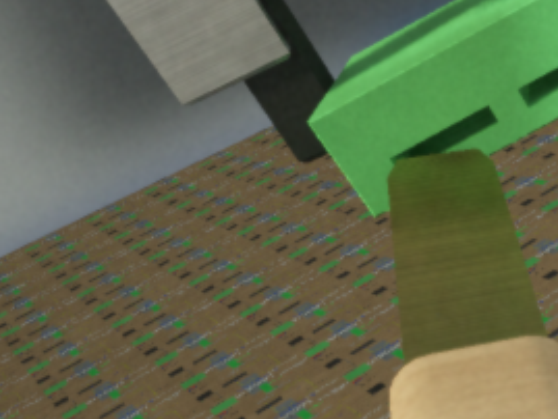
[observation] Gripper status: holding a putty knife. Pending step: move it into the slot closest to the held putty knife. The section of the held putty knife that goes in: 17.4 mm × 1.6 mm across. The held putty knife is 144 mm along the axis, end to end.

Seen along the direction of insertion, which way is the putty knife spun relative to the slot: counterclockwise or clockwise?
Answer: It's spun clockwise.

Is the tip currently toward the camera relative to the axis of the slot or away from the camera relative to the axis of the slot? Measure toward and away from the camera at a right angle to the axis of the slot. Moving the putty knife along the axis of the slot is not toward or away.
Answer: Away

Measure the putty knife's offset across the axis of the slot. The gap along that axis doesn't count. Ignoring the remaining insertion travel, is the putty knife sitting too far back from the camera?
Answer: Yes.

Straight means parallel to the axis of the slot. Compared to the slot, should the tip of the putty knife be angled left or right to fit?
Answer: Right.

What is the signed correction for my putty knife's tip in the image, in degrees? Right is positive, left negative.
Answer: 9°

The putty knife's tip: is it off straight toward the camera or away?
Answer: Toward, by 2°.

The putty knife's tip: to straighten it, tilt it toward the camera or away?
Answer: Away, by 2°.
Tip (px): (438, 155)
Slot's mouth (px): (444, 141)
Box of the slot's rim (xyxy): [389, 105, 500, 177]
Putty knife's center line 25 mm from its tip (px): (450, 217)
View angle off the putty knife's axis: 22°
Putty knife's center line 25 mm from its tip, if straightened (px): (424, 206)
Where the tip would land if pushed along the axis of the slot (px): (439, 151)
